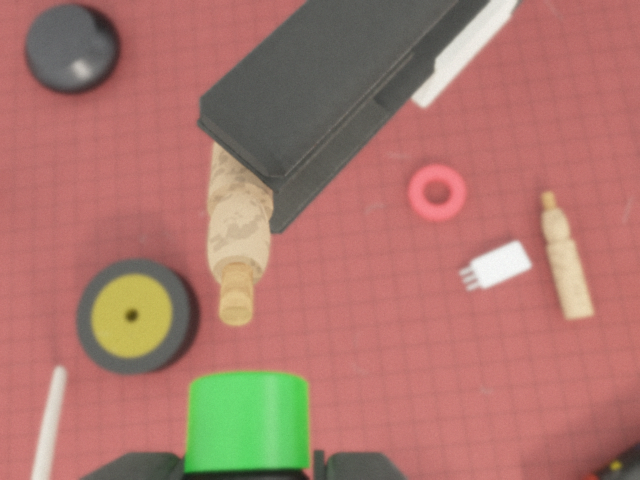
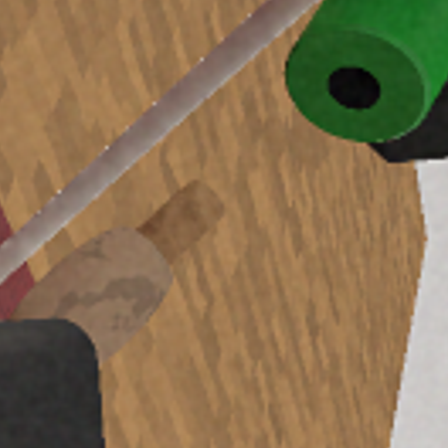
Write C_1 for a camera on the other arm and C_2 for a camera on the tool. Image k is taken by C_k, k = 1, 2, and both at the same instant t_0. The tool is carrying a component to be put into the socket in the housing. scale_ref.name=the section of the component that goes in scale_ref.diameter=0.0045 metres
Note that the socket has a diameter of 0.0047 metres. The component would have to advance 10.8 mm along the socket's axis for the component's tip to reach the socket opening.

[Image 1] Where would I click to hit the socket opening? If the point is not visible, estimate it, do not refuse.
(249, 382)
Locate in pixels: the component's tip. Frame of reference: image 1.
(235, 315)
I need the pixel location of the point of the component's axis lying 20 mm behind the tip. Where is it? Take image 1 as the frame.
(239, 218)
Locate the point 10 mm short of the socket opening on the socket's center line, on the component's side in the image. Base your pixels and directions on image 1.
(251, 296)
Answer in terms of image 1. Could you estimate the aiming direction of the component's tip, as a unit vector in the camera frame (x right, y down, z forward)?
[0.08, 0.69, -0.72]
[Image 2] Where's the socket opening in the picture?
(353, 88)
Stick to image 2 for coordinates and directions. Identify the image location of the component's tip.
(207, 198)
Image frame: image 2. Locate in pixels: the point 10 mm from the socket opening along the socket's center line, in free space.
(307, 163)
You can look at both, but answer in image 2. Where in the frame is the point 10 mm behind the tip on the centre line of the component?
(128, 270)
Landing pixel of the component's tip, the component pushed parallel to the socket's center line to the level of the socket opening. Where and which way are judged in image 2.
(256, 121)
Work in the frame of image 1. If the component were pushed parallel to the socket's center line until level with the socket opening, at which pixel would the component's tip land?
(233, 397)
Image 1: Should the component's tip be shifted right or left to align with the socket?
right
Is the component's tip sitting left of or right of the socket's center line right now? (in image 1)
left
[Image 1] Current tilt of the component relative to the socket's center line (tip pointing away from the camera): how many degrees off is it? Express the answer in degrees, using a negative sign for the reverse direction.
-21.6
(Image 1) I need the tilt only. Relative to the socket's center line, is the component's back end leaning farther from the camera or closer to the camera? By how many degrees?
21.6 deg farther
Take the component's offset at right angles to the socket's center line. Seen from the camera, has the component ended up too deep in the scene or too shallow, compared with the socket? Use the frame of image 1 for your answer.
Too deep
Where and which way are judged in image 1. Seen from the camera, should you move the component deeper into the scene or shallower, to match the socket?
Shallower
